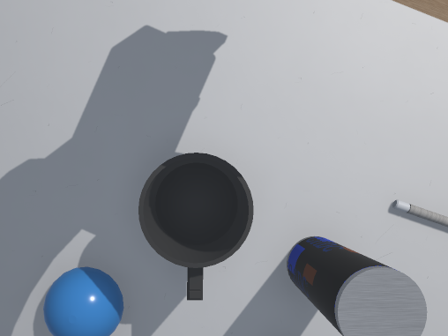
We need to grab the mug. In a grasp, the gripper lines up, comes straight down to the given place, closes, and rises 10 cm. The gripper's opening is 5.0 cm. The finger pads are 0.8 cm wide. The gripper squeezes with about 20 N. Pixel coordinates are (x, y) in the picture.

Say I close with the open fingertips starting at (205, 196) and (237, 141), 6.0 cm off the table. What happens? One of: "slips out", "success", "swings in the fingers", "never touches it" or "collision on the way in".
success
